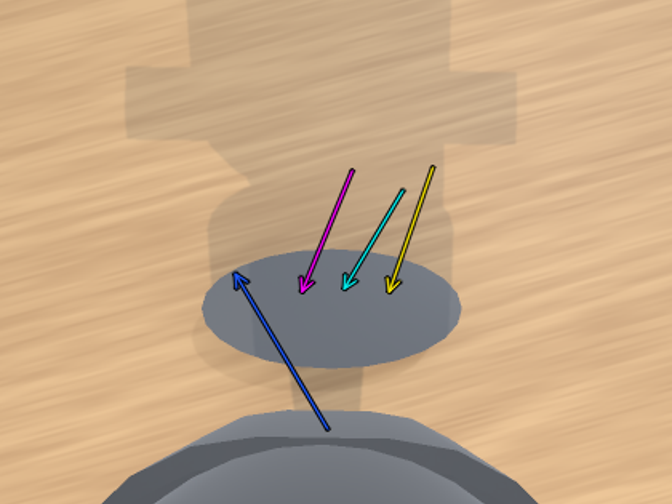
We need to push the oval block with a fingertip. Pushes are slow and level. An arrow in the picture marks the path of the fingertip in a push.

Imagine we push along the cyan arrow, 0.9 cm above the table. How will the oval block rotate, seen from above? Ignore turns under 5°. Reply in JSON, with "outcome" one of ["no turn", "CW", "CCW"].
{"outcome": "no turn"}
